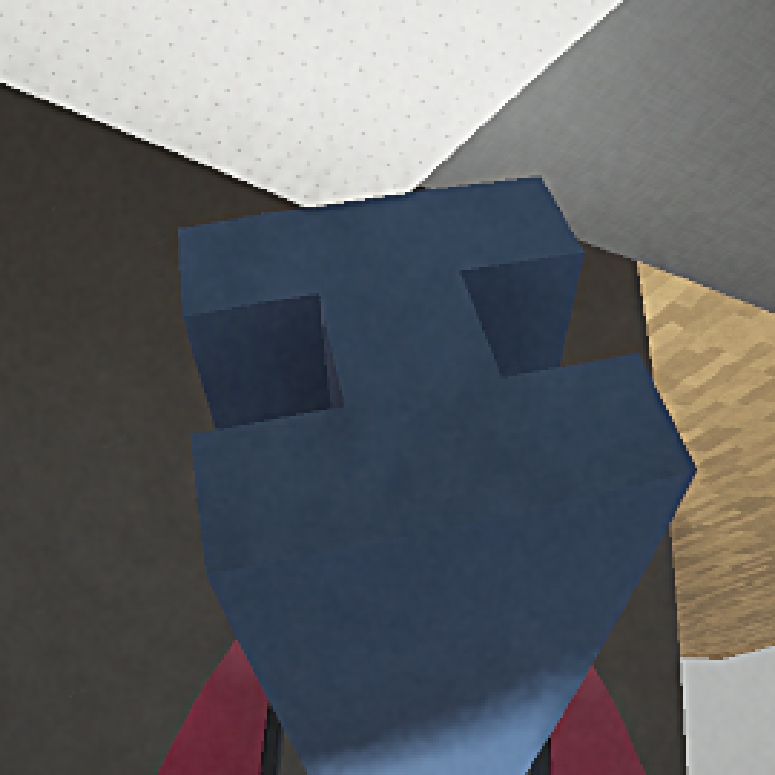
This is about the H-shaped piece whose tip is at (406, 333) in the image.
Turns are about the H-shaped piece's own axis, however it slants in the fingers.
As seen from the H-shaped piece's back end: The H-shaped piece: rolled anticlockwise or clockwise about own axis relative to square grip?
clockwise

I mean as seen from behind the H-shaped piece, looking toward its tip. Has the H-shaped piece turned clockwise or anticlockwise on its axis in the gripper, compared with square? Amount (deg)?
16° clockwise

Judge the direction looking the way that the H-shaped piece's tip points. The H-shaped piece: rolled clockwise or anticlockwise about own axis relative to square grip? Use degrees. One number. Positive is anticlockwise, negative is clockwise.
-16

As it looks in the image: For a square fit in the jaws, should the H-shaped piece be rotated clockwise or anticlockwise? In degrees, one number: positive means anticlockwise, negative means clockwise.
-16

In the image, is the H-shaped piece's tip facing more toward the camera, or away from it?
toward
